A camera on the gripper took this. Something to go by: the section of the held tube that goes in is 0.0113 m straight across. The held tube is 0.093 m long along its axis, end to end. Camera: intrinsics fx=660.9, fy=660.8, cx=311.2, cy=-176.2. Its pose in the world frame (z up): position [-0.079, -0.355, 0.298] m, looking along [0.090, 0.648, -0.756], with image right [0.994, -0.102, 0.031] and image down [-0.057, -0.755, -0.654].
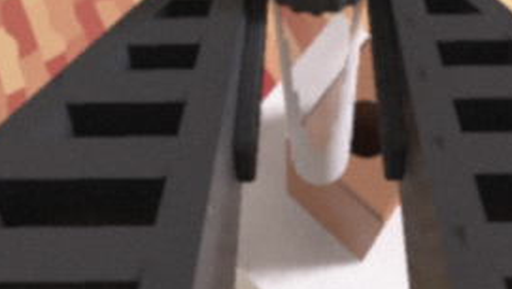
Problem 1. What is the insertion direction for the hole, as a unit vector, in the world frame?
[0.00, 0.00, -1.00]
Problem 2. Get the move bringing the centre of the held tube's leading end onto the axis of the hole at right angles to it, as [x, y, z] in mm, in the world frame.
[10.5, 5.5, 0.0]
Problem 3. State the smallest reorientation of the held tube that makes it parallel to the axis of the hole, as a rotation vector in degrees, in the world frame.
[0, 3, 0]
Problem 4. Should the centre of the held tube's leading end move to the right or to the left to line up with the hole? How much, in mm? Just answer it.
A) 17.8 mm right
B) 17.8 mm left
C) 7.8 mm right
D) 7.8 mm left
C
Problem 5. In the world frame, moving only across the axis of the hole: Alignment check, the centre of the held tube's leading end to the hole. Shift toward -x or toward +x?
+x
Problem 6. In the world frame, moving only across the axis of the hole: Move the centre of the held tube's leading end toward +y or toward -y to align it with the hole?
+y
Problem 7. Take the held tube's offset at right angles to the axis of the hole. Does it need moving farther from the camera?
Yes.
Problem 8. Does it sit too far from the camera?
No.
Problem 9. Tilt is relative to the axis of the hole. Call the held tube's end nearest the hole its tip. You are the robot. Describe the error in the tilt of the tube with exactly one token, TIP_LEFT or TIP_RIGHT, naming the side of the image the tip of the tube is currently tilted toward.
TIP_RIGHT
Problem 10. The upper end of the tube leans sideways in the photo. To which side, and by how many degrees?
Left, 3°
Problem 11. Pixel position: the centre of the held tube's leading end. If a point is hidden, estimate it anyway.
(319,154)
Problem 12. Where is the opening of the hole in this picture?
(365,128)
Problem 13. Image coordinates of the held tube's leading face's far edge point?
(326,128)
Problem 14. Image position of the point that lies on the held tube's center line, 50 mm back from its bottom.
(318,55)
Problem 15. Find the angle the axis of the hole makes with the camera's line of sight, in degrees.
17°
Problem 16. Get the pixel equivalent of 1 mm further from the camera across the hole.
4.9
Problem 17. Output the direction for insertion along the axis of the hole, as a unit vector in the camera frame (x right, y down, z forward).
[-0.03, 0.65, 0.76]
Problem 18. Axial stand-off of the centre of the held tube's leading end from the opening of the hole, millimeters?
5.5 mm
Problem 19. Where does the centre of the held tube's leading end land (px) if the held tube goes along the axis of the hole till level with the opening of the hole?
(318,161)
